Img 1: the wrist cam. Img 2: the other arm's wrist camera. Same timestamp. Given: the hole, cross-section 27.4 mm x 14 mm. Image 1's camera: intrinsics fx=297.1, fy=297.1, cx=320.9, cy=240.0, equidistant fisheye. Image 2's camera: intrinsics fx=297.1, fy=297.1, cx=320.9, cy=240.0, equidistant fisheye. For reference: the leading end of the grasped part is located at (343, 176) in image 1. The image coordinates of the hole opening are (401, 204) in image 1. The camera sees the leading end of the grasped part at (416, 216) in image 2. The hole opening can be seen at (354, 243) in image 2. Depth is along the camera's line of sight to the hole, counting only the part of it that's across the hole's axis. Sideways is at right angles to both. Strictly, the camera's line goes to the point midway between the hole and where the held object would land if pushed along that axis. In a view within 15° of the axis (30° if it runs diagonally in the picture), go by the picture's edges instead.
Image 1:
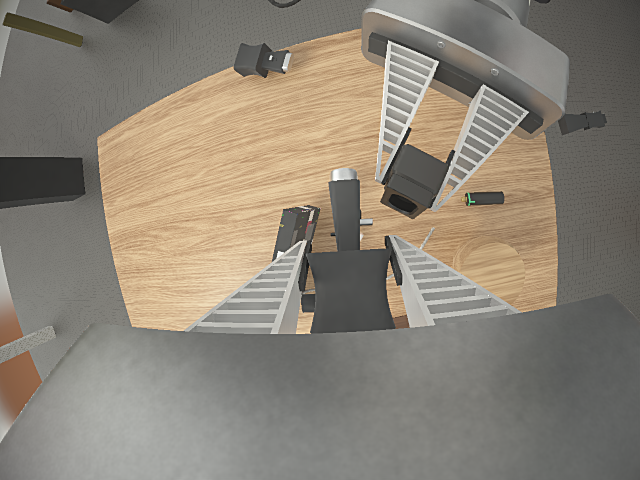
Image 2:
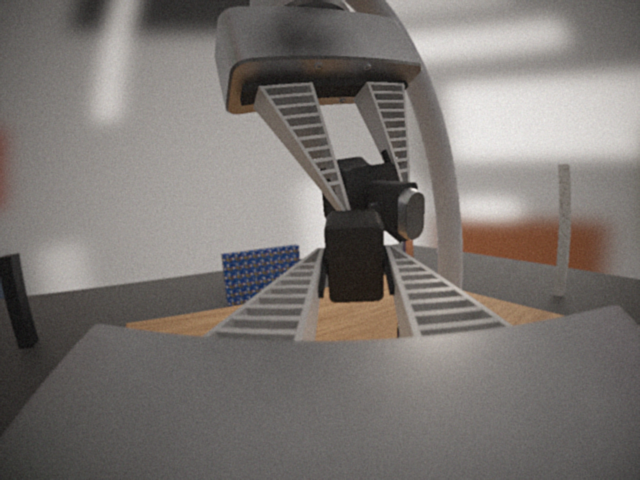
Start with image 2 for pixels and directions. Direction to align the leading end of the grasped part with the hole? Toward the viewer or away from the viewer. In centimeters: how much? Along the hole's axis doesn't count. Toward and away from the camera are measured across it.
Away, 0.26 cm
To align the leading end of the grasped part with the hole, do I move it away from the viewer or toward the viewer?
Away
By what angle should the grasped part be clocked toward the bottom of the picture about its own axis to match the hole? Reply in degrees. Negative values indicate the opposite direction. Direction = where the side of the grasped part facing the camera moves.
0
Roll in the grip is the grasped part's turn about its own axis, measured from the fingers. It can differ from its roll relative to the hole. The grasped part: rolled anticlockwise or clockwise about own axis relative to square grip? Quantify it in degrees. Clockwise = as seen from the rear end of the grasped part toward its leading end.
0°
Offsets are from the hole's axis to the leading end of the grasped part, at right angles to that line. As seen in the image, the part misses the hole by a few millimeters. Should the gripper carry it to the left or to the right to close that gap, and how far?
To the left, 33.1 mm
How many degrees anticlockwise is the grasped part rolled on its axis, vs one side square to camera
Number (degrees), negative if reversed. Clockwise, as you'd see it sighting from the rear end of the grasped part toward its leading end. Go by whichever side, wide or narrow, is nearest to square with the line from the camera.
-28
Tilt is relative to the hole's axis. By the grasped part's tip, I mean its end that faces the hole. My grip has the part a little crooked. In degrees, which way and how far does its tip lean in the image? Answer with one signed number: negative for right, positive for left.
-30°
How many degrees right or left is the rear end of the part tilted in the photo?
30° left.
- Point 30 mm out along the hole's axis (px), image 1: (375, 257)
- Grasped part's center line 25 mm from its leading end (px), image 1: (347, 228)
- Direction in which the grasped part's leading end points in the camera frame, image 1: [-0.05, -0.99, 0.10]
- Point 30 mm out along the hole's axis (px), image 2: (353, 222)
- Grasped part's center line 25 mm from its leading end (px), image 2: (385, 204)
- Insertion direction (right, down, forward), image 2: [-0.08, 0.41, -0.91]
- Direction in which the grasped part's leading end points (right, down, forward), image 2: [0.44, 0.34, -0.83]
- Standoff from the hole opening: 0.34 cm
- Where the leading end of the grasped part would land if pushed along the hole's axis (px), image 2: (417, 218)
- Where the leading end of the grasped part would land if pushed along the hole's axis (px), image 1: (346, 170)
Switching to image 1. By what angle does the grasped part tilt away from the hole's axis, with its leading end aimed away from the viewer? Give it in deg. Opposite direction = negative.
3
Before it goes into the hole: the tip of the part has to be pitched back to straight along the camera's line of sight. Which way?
Toward the lens
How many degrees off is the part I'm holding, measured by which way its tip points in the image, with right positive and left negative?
-31°
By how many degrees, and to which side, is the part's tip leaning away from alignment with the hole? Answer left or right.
31 degrees, left
